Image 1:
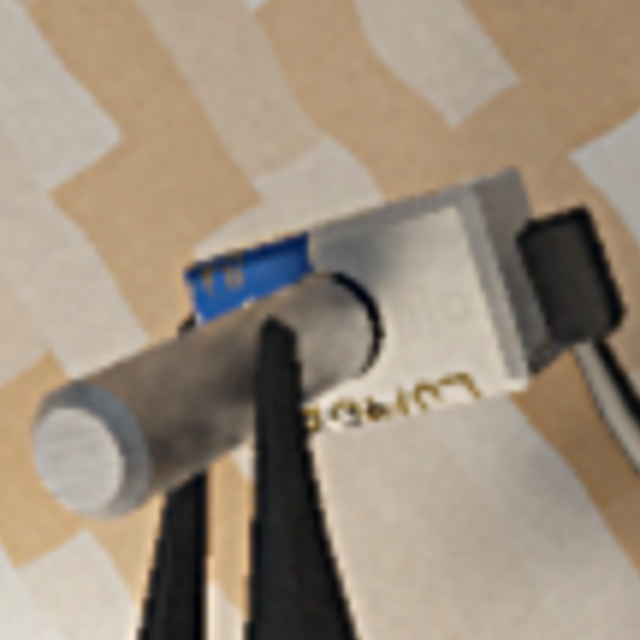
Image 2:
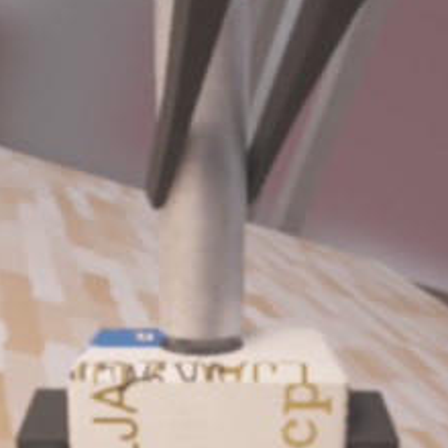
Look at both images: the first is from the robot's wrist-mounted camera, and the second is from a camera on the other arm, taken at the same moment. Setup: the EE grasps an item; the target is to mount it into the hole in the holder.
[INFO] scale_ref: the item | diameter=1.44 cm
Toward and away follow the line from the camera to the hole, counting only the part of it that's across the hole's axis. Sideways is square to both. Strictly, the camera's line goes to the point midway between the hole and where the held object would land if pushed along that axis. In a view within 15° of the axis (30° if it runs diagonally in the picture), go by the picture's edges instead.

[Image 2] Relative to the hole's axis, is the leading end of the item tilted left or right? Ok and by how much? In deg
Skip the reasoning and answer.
0°
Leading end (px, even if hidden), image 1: [327, 328]
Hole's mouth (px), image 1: [330, 327]
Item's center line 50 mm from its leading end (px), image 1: [111, 441]
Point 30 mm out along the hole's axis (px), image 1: [215, 387]
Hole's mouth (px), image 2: [201, 344]
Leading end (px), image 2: [201, 338]
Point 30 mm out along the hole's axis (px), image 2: [202, 165]
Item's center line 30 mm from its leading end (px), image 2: [202, 159]
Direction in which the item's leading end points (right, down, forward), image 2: [-0.01, 0.95, 0.31]
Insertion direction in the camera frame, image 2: [-0.01, 0.95, 0.31]
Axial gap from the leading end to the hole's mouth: 1 mm
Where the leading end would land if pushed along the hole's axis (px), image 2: [201, 344]
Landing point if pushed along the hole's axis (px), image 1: [330, 327]

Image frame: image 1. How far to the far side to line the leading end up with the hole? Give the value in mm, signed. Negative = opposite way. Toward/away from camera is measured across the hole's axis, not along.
0
